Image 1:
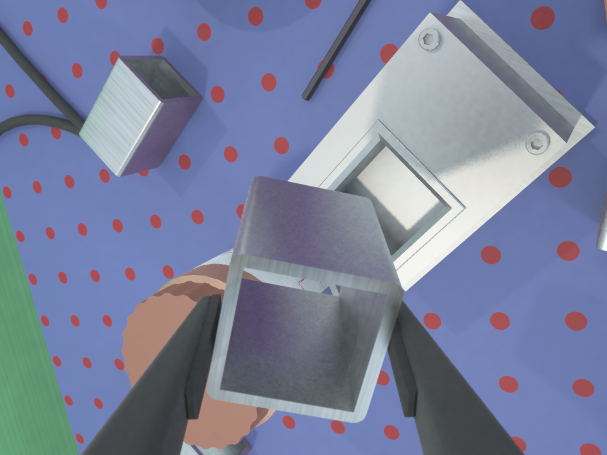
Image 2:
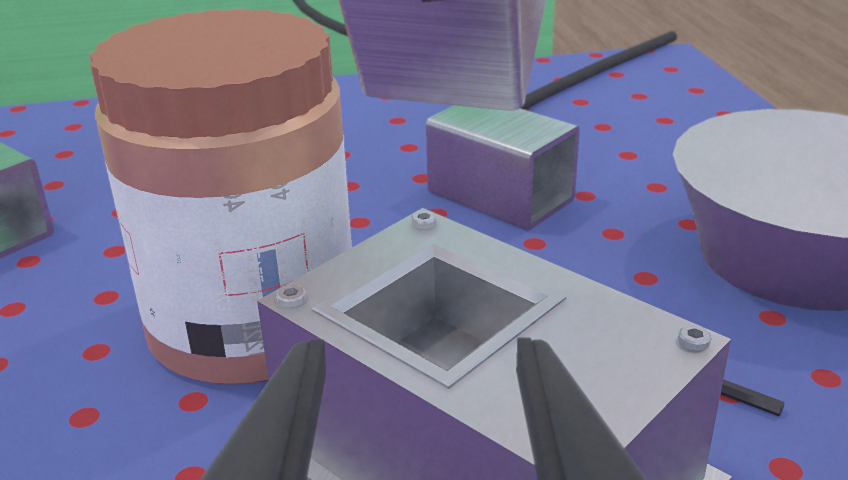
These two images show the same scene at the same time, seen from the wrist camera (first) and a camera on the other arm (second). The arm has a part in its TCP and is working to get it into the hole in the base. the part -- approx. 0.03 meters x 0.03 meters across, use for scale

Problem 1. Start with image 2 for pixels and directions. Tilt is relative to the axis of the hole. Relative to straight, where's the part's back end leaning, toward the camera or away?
It's leaning toward the camera.
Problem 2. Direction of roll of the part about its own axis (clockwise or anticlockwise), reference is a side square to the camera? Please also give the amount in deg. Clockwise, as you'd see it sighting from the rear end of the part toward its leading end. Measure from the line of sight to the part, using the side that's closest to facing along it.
Clockwise, 17°
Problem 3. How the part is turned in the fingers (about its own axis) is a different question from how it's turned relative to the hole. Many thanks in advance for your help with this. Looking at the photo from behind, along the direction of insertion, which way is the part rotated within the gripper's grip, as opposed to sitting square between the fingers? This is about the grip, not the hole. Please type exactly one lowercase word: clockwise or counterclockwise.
clockwise
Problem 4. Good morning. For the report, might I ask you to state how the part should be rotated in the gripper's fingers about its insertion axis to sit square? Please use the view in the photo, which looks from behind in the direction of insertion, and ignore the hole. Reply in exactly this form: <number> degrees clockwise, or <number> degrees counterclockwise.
12 degrees counterclockwise
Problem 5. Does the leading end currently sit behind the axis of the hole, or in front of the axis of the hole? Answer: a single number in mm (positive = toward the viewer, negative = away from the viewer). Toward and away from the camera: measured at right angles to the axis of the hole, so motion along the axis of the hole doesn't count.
0
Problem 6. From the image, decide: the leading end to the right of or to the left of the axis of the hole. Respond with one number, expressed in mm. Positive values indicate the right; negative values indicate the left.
4
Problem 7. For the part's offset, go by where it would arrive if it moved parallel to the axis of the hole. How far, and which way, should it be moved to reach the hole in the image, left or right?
4 mm left
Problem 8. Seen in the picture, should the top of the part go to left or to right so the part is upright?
right
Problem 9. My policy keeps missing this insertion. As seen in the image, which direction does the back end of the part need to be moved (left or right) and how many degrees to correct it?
Right, 5 degrees
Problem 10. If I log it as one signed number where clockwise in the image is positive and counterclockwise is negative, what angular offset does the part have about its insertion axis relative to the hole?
-28°
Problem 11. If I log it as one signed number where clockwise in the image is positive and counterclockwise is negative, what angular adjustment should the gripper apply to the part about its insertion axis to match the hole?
28°
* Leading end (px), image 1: (300, 243)
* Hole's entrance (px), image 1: (380, 204)
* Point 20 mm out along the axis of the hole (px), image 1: (357, 219)
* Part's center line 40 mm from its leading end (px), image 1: (301, 328)
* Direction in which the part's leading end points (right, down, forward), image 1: [-0.01, -0.37, 0.93]
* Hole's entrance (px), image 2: (439, 300)
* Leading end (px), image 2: (456, 41)
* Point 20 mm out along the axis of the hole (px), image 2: (438, 223)
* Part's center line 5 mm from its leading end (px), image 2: (453, 22)
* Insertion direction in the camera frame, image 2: [0.02, 0.86, 0.52]
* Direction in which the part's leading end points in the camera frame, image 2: [0.12, 0.52, 0.85]
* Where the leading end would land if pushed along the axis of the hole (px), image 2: (457, 302)
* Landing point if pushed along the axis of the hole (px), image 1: (381, 193)
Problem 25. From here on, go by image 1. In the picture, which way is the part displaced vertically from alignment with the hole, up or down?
Up
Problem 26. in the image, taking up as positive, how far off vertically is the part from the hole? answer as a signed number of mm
+4 mm
